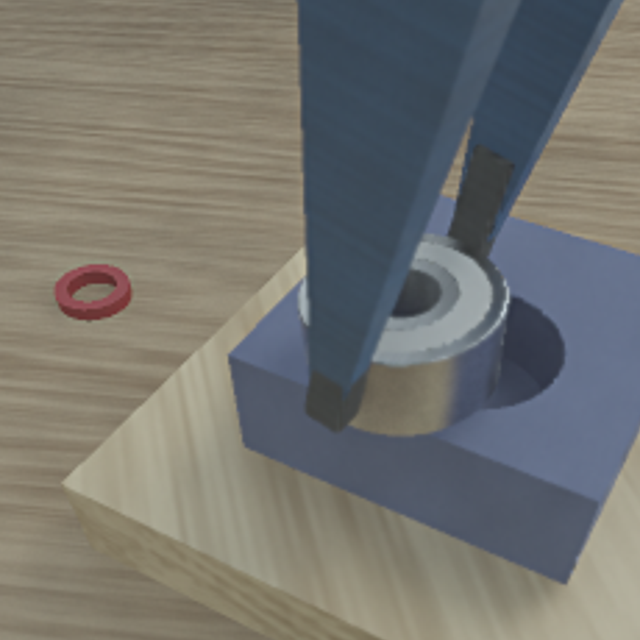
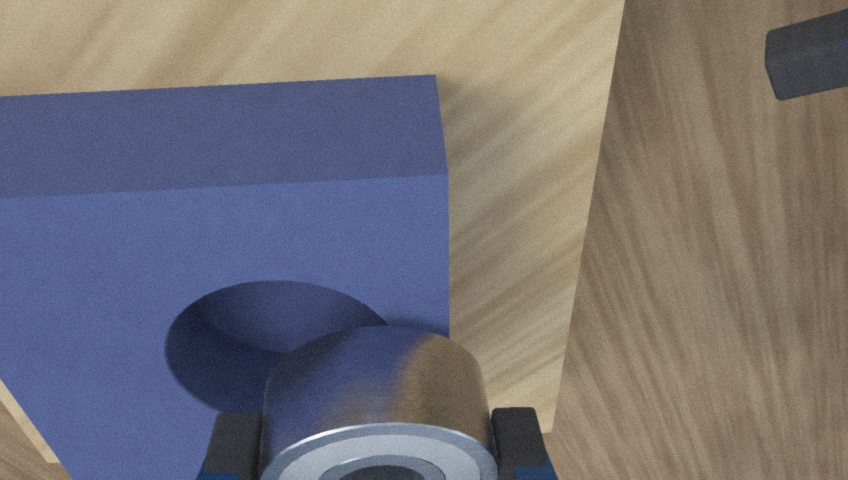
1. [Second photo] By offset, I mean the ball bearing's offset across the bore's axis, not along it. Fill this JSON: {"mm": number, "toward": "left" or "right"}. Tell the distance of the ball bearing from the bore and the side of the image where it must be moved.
{"mm": 17.4, "toward": "left"}
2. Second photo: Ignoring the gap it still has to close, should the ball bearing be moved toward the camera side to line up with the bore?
Yes
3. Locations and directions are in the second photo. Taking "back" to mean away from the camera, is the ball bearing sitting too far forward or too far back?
too far back
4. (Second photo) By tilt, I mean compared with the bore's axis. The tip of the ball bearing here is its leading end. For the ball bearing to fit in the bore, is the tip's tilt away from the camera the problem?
No
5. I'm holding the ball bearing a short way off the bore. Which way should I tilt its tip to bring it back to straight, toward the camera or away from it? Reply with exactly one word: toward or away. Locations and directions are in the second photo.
away
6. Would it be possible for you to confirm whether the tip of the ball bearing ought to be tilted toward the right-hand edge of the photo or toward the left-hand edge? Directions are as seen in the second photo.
It ought to be tilted toward the right-hand edge.
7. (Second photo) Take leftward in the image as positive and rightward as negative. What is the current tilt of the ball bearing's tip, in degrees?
3°
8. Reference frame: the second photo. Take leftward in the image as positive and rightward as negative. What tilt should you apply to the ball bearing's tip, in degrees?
-3°
